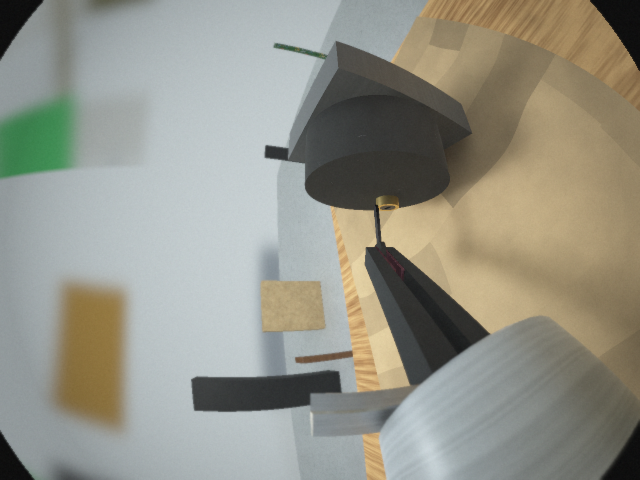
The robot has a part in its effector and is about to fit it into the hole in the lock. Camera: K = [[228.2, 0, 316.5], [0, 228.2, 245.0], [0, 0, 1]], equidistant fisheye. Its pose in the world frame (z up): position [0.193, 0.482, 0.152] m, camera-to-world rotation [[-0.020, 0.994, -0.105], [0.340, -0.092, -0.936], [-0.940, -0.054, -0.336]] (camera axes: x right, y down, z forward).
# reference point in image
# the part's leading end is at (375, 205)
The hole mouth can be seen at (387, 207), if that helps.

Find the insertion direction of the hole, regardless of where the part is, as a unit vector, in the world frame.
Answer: [-1.00, -0.05, 0.00]

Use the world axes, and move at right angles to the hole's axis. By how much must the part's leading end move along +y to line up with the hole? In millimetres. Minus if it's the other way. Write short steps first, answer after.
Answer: Move right ≈ 9.3 mm, along [-0.03, 0.60, -0.80]
Move farther from the camera ≈ 15.2 mm, along [0.04, -0.80, -0.60]
y: 9.3 × 0.6 + 15.2 × -0.8 = -6.6 mm
=> -6.6

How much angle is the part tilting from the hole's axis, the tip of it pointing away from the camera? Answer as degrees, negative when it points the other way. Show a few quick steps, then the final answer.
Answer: If it were straight, the part would be seen about 72° from end-on
It's seen about 67° from end-on
Its back end leans 72 - 67 = 5° closer to the camera, so its tip points farther from the camera
=> 5

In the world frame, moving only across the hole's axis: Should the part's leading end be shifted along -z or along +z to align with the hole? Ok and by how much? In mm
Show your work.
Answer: Move right ≈ 9.3 mm, along [-0.03, 0.60, -0.80]
Move farther from the camera ≈ 15.2 mm, along [0.04, -0.80, -0.60]
z: 9.3 × -0.8 + 15.2 × -0.6 = -16.6 mm
=> -z, 16.6 mm

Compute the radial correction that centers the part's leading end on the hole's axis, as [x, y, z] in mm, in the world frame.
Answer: [0.3, -6.5, -16.5]

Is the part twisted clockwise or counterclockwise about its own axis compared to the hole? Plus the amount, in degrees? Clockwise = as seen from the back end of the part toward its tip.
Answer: Can't tell exactly from this view: probably between 3 deg clockwise and 47 deg counterclockwise. I'd look again from closer, or from another side.

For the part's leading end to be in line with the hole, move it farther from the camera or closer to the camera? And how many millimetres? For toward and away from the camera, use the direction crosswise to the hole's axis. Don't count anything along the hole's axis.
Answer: Hard to tell from this view: somewhere between 6.0 mm farther and 18.0 mm farther. I'd look again from closer, or from another side.

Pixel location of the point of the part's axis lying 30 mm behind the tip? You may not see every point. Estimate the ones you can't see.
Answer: (378, 244)

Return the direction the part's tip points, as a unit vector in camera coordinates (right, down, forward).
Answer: [0.00, -0.97, 0.24]

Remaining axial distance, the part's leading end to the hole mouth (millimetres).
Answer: 2.1 mm

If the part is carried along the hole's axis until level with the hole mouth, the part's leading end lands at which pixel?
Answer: (375, 202)
